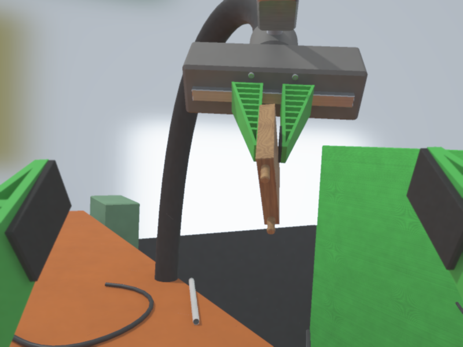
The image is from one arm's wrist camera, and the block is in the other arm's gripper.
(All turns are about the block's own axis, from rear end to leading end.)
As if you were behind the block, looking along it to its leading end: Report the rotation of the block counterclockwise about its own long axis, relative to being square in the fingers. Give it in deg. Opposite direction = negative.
-8
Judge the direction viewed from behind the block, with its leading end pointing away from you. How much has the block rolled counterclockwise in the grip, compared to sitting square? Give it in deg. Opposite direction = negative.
-8
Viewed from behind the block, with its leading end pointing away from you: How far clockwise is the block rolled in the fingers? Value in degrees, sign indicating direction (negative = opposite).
8
